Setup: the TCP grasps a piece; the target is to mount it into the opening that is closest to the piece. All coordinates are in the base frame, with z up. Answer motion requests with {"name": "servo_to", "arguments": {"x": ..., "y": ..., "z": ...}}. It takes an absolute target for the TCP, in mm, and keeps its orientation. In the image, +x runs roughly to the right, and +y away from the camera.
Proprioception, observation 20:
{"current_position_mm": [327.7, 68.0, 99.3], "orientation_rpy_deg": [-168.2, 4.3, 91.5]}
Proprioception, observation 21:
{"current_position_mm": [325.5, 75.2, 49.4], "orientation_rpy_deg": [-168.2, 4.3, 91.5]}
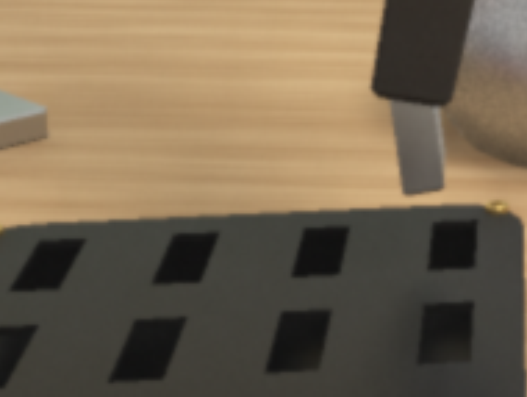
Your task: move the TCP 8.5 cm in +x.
{"name": "servo_to", "arguments": {"x": 410.5, "y": 75.2, "z": 49.4}}

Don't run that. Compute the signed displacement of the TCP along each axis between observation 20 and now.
[-2.2, 7.2, -49.9]
